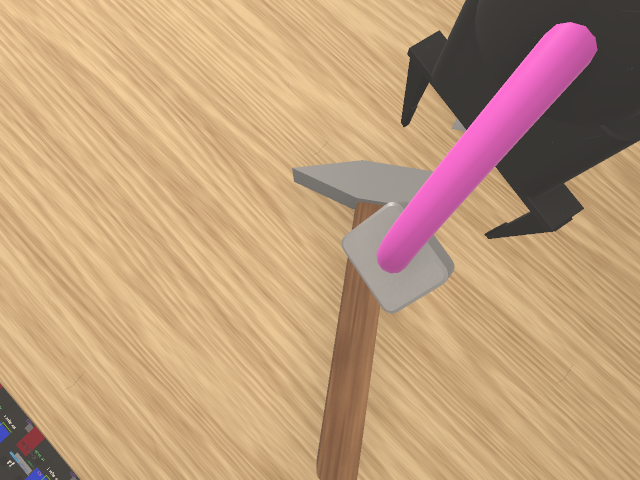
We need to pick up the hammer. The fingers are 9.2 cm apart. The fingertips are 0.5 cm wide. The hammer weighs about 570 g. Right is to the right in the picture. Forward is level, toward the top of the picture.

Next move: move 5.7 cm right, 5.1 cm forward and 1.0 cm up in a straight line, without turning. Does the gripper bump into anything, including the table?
No
